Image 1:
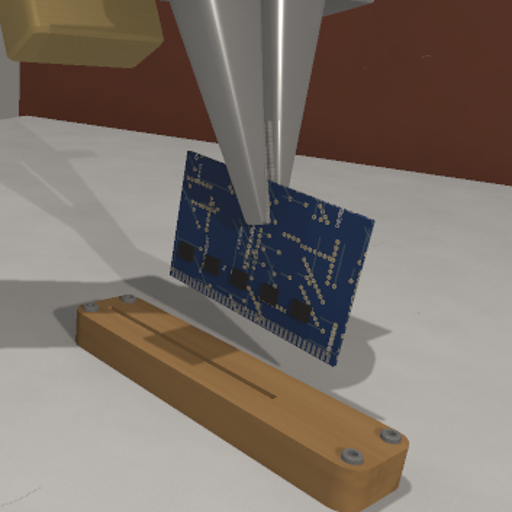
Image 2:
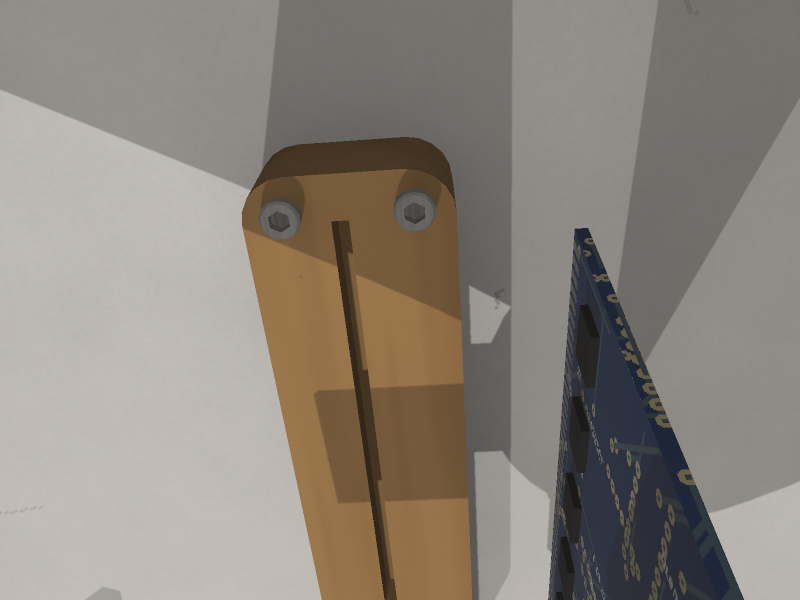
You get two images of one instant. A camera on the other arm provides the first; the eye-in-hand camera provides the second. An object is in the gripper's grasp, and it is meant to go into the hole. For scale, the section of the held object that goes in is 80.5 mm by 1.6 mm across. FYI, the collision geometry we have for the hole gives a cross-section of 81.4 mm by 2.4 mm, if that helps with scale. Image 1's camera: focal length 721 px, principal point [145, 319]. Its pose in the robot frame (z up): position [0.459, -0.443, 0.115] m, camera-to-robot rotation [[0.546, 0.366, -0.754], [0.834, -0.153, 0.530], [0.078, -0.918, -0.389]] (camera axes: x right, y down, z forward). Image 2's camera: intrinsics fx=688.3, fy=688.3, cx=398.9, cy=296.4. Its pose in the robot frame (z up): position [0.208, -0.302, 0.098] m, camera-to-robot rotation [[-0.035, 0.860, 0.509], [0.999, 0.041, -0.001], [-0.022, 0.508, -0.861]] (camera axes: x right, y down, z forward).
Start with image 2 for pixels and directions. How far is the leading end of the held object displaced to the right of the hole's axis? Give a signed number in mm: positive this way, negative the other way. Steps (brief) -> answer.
Leading end at [563, 456], hole at [370, 448]
Gap along the axis ≈ 4.6 mm
Pushed straight in, it lands at [558, 436]
Its miss has a component of 188.0 px right
Scale that way ≈ 6.19 px/mm
Offset = 188.0 / 6.19 = 30.4 mm
So: 30.4
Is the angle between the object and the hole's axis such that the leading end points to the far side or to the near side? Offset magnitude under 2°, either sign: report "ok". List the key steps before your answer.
If it were straight, the object would be seen about 45° from end-on
It's seen about 49° from end-on
Its back end leans 49 - 45 = 4° to the far side, so its leading end points to the near side
So: Near side
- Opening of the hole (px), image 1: [182, 346]
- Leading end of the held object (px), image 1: [244, 316]
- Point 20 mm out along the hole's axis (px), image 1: [188, 291]
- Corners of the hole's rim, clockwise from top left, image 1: [108, 307], [113, 306], [274, 395], [269, 397]
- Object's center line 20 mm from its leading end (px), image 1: [254, 264]
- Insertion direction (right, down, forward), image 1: [-0.08, 0.92, 0.39]
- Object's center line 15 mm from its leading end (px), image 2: [582, 539]
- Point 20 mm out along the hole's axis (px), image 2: [362, 549]
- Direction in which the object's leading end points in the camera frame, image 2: [0.02, -0.57, 0.82]
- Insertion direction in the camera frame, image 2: [0.02, -0.51, 0.86]
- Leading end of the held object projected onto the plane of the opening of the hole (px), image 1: [242, 327]
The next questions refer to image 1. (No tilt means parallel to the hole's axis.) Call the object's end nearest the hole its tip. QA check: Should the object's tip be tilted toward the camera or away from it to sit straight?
The tip should be tilted 3° toward the camera.
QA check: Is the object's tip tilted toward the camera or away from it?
The tip is tilted 3° away from the camera.
